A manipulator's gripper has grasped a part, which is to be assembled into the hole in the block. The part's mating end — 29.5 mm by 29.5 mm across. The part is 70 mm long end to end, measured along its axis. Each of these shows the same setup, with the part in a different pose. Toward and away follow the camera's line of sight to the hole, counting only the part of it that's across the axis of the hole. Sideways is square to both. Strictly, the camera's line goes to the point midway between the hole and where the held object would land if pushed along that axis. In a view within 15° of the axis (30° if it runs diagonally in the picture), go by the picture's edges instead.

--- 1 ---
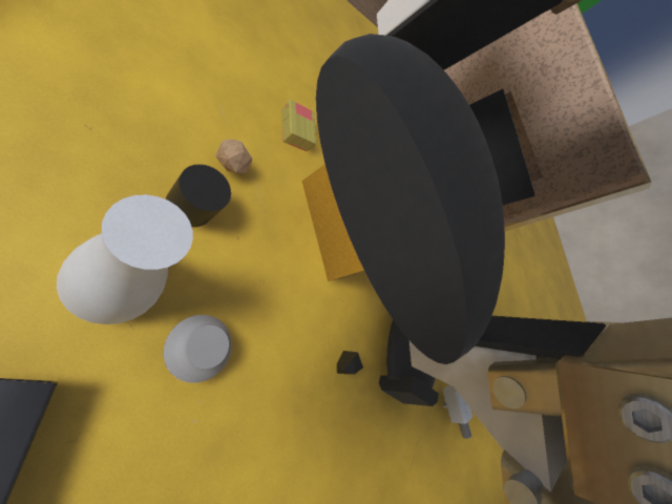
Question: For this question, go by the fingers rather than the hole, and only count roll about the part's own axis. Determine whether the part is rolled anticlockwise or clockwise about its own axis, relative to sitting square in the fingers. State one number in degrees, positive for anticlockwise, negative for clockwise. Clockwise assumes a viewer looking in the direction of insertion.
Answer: 8

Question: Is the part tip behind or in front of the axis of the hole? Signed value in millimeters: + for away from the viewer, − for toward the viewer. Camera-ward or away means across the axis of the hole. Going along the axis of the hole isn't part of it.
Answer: -4
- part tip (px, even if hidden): (467, 161)
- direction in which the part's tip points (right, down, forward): [0.47, -0.35, 0.81]

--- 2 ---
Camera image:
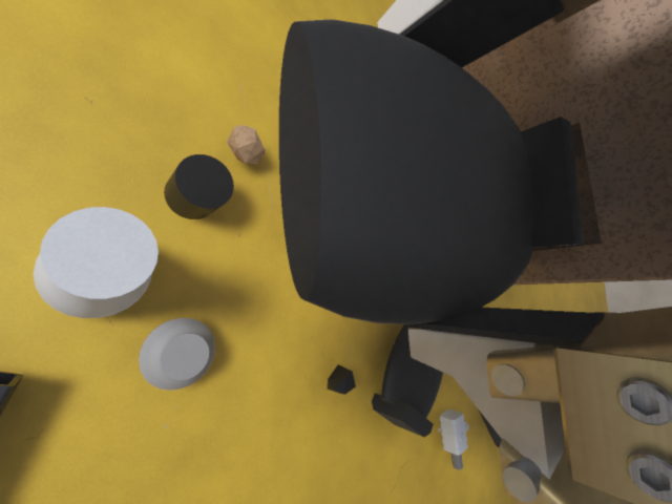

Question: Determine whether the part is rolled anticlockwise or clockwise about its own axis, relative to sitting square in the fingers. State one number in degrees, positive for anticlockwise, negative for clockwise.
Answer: 0

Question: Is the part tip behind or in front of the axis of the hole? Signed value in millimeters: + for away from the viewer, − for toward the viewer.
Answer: 0
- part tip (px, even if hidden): (520, 197)
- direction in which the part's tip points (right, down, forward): [0.82, -0.01, 0.57]

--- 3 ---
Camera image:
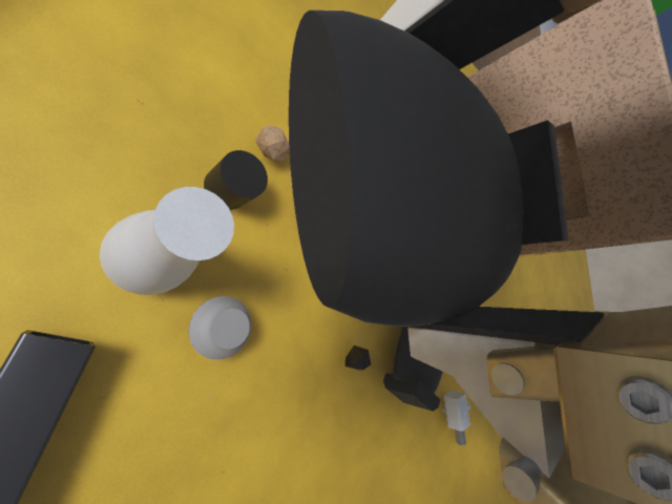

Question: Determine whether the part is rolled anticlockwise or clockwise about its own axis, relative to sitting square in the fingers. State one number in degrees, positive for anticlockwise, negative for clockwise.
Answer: 0

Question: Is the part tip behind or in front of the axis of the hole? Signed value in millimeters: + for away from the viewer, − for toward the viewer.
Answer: -4
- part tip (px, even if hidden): (505, 196)
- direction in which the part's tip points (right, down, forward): [0.75, -0.03, 0.67]

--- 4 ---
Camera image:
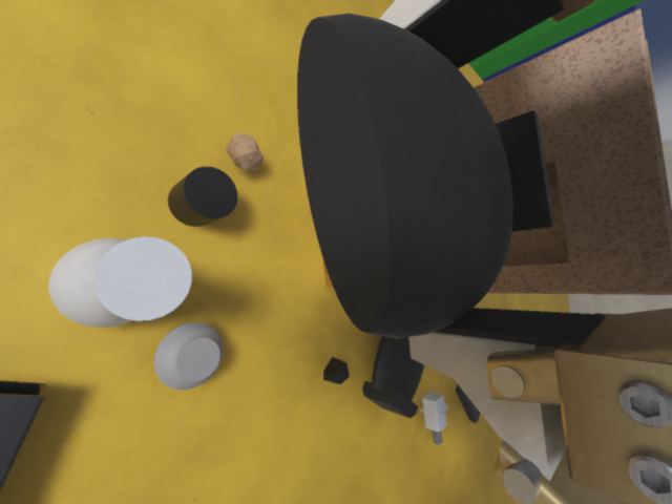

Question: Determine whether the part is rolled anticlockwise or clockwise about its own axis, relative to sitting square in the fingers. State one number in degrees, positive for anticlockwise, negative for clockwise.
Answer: 0

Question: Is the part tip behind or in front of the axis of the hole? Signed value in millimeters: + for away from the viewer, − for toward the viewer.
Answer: 2
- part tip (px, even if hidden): (491, 183)
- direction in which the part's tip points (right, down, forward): [0.66, -0.14, 0.74]

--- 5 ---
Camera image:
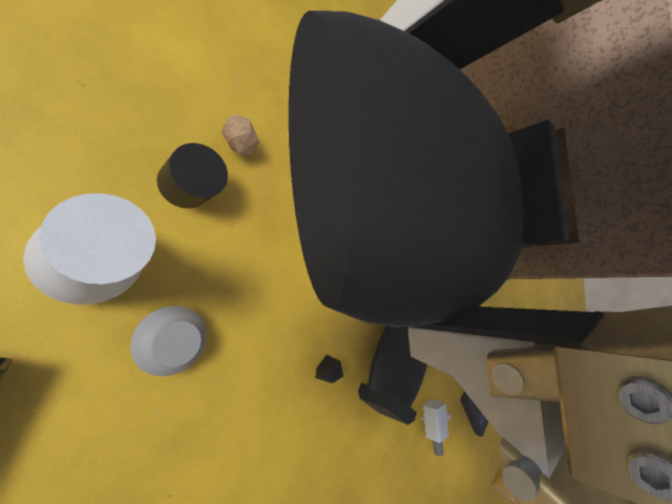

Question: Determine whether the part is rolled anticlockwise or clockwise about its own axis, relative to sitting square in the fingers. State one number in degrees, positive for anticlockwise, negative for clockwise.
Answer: 0

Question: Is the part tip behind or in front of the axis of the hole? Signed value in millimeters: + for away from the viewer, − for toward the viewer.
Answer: 0
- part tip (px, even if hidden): (506, 196)
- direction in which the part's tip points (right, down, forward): [0.75, -0.03, 0.67]

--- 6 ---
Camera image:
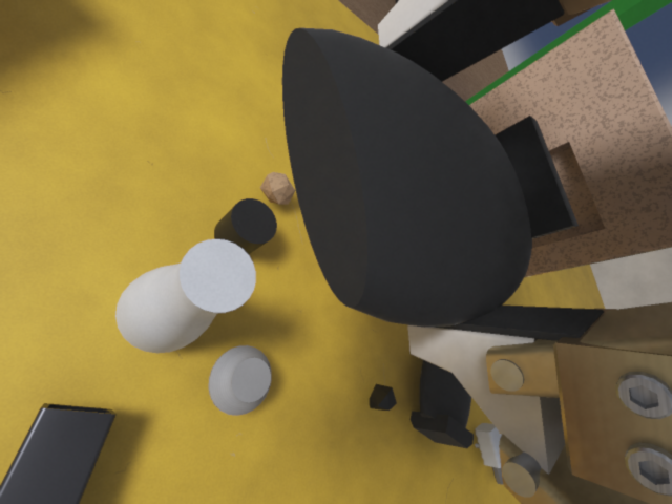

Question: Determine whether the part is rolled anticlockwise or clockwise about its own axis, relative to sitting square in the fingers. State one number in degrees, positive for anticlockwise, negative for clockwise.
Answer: 11

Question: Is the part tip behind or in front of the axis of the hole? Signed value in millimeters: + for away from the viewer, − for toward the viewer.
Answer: 0
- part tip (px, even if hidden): (504, 196)
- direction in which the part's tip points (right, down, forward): [0.74, -0.03, 0.68]

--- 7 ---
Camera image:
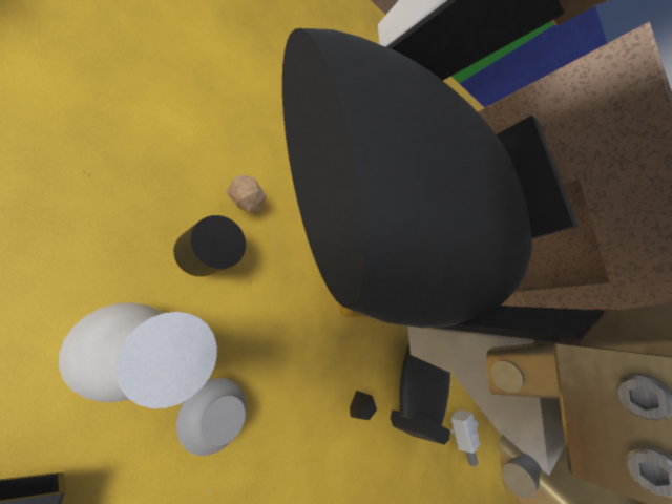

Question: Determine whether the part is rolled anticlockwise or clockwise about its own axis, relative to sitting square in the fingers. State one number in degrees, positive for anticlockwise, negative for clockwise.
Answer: 11

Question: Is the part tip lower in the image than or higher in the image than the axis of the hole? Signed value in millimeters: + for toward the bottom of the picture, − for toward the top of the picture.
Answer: -15
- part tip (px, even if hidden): (505, 196)
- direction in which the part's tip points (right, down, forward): [0.74, -0.03, 0.67]

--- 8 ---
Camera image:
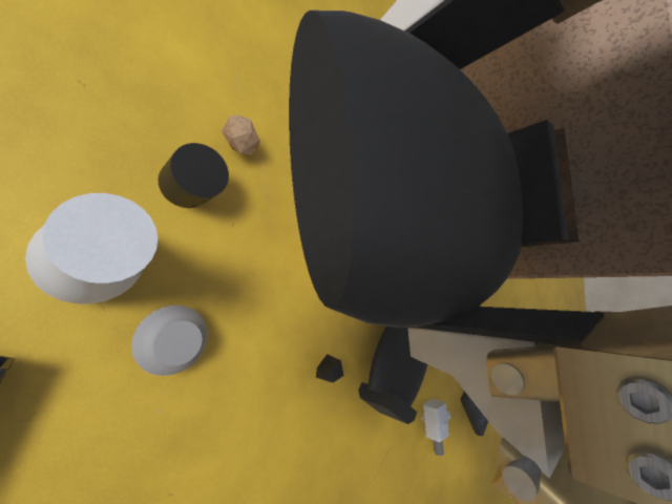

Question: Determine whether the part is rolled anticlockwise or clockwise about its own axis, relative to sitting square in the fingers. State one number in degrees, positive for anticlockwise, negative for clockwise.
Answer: 0

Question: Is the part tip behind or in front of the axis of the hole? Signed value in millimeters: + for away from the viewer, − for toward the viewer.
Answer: 0
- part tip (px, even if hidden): (505, 195)
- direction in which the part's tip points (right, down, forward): [0.74, -0.03, 0.67]
